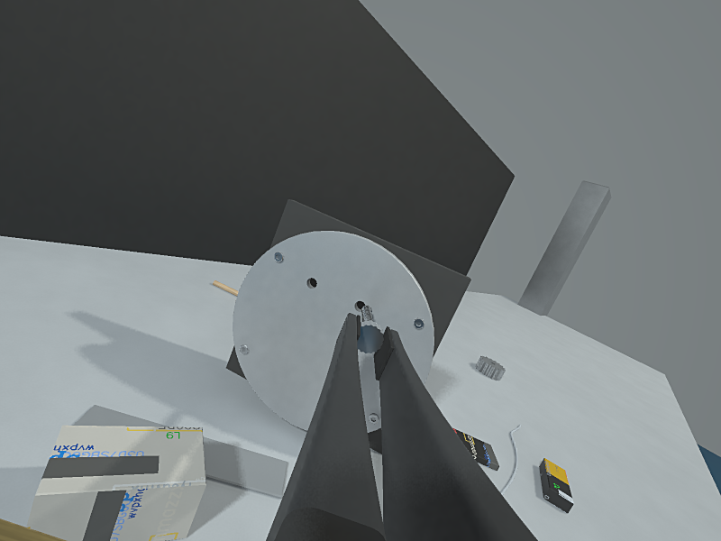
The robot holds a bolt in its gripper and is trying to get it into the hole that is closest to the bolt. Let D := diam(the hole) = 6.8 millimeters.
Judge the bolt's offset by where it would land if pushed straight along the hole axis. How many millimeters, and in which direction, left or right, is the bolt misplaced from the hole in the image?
5.5 mm, right
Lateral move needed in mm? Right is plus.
-5.5 mm
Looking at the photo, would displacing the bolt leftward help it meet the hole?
Yes
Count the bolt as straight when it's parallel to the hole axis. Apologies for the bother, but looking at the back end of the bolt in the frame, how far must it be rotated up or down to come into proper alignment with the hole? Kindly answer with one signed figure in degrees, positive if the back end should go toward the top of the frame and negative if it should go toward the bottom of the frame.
+6°
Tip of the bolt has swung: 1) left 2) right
1
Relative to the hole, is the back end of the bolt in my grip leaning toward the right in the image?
Yes
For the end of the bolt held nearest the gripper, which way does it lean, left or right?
right
